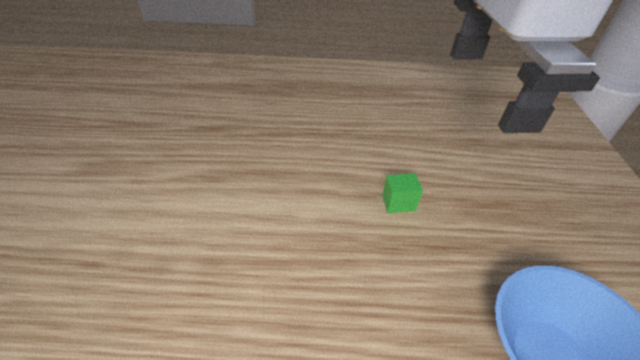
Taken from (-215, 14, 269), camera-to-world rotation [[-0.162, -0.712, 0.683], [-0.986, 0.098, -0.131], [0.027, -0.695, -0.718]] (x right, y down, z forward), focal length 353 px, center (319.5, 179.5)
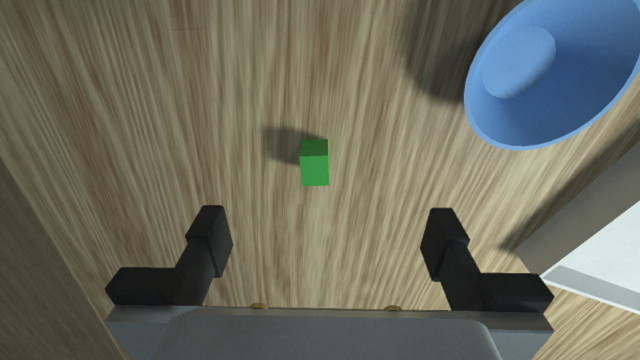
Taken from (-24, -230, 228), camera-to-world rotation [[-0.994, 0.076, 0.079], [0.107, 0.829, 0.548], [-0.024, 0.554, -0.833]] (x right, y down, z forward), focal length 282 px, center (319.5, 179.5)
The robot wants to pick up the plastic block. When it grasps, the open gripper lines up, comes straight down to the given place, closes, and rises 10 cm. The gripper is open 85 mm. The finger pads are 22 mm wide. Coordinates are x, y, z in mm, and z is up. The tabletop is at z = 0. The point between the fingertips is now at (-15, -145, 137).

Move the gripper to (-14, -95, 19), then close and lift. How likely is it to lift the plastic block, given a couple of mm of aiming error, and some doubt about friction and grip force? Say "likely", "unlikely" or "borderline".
likely

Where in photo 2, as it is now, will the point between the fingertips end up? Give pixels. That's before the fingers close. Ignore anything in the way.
(330, 176)

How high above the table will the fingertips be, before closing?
19 mm
